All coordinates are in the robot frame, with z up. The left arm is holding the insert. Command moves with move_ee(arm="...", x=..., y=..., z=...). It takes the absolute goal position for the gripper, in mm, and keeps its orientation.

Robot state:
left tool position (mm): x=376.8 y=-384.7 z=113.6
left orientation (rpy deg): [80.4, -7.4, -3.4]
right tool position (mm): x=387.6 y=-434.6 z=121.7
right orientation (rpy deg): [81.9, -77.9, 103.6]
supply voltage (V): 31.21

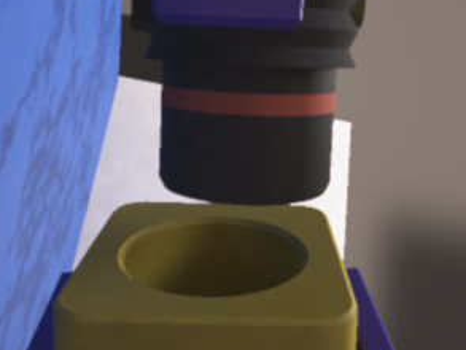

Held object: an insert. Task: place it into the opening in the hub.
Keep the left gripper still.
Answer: move_ee(arm="left", x=376.8, y=-384.7, z=113.6)
